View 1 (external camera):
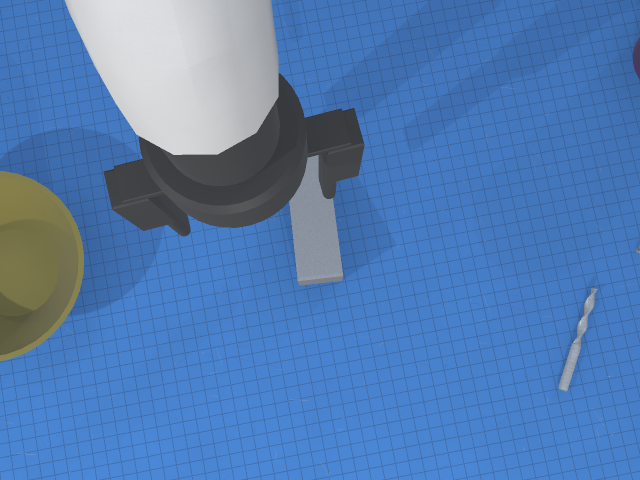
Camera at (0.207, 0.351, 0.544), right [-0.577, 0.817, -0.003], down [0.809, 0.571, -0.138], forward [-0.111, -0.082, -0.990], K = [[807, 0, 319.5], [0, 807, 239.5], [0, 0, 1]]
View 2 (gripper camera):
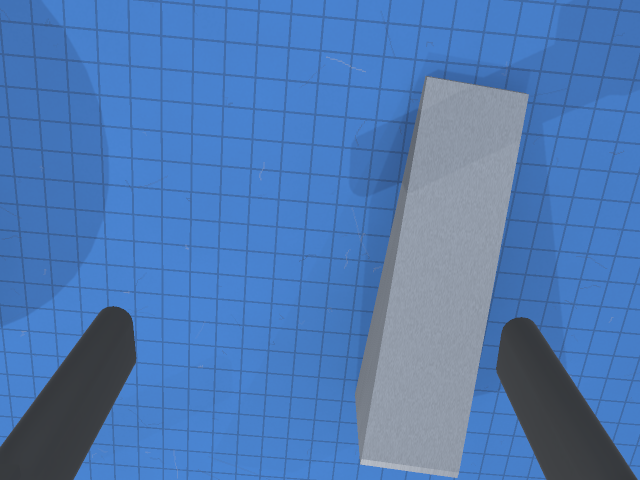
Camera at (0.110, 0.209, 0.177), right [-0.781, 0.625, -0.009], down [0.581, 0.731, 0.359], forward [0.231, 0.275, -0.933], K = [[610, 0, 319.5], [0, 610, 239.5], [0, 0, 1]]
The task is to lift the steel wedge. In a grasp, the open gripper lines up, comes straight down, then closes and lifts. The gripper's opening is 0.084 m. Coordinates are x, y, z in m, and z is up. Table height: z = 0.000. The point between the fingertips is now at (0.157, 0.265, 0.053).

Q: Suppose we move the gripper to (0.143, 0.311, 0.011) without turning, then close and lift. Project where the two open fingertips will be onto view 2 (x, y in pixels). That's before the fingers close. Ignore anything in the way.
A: (311, 347) and (580, 355)

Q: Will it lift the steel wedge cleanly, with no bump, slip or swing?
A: Yes.

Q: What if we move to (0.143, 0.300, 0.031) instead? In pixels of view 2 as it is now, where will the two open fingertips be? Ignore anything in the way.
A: (287, 356) and (591, 364)

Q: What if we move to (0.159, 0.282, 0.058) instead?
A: (174, 406) and (536, 415)

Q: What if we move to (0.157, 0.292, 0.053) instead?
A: (213, 414) and (558, 424)
